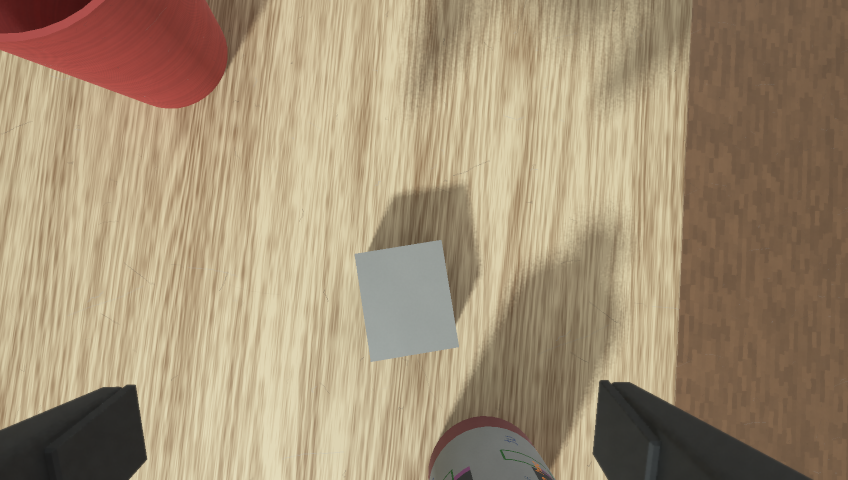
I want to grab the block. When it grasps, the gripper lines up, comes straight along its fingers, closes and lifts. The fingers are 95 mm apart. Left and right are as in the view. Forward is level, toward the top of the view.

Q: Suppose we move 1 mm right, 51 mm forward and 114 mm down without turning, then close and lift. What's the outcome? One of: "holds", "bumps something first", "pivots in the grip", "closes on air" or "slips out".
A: slips out

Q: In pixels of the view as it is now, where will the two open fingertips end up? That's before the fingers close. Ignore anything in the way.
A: (304, 229) and (495, 228)

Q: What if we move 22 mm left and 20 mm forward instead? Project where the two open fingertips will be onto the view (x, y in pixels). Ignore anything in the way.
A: (41, 326) and (490, 323)

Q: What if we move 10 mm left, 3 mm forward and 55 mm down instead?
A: (222, 353) and (499, 350)
